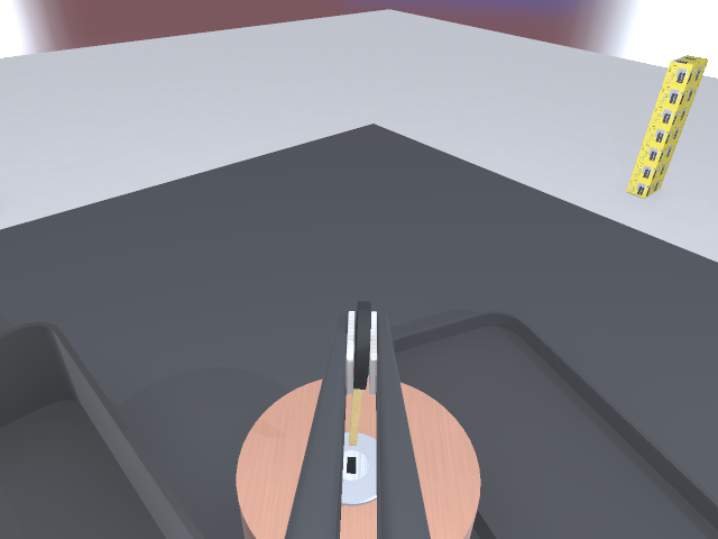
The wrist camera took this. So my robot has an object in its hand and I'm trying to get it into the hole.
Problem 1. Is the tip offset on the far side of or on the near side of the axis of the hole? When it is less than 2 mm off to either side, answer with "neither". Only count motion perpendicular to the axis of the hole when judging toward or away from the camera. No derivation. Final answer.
neither

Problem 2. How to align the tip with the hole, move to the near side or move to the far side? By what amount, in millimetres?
far side, 1.0 mm

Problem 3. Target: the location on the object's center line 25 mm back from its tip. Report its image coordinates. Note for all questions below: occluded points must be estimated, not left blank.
(357, 391)

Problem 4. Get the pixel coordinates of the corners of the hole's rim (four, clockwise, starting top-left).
(347, 456), (356, 457), (355, 473), (346, 473)

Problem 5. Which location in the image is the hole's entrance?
(351, 465)

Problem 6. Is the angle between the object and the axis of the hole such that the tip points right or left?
left

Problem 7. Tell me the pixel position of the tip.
(352, 443)

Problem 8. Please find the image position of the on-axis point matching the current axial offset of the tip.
(352, 440)

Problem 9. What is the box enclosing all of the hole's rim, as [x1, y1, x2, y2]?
[346, 456, 356, 473]

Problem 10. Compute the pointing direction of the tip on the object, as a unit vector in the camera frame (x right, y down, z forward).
[-0.07, 0.81, 0.58]

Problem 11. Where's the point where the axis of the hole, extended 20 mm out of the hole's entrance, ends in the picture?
(352, 427)

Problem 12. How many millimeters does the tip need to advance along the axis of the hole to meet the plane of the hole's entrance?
13.0 mm

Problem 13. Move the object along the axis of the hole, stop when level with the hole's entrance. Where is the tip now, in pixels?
(351, 467)

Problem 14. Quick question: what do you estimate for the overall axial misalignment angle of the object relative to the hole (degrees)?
2.3°
